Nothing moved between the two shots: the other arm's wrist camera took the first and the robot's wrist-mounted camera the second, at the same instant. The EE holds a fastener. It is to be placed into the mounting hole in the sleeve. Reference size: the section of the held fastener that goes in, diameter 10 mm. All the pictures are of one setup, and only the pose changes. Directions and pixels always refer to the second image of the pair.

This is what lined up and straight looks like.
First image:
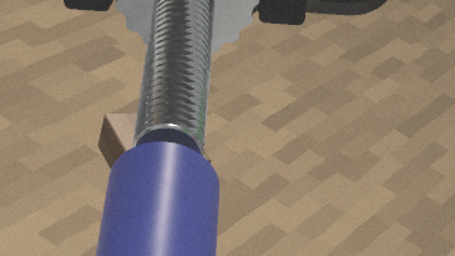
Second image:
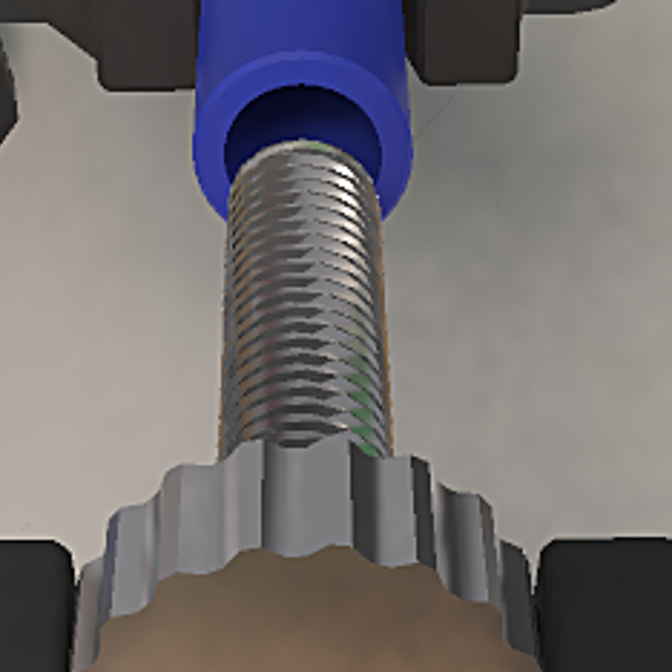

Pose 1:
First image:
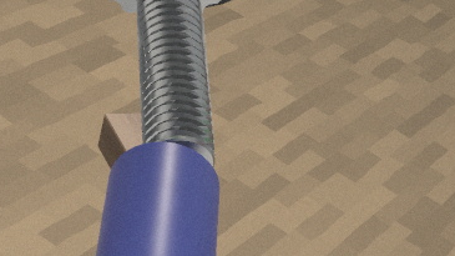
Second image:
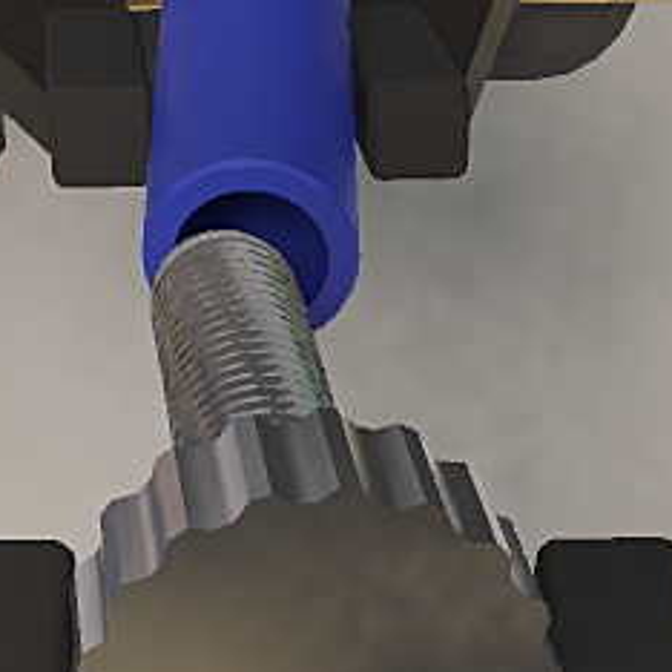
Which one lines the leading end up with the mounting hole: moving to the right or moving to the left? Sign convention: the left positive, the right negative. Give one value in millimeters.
-1.7

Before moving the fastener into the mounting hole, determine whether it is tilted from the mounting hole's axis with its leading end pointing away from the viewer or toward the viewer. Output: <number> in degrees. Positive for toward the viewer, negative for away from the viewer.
-10
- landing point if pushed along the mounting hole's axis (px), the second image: (225, 261)
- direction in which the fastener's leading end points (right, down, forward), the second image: [-0.16, -0.58, 0.80]
